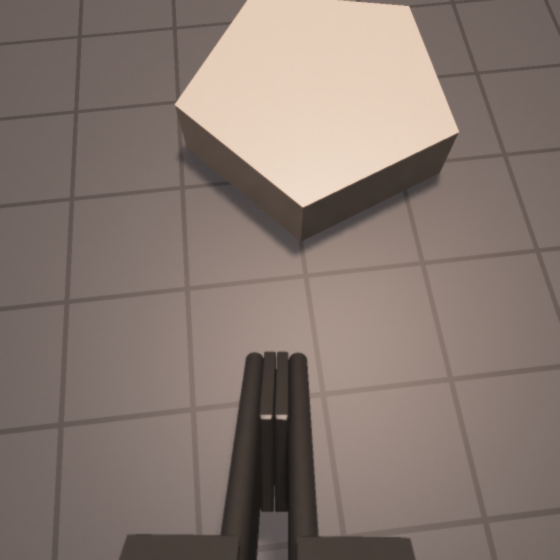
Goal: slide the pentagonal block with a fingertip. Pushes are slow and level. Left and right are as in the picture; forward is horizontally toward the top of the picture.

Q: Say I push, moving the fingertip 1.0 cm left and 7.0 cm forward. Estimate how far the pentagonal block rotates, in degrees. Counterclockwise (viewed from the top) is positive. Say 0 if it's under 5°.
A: -19

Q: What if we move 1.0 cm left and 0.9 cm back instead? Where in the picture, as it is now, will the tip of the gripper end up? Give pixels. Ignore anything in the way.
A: (227, 436)
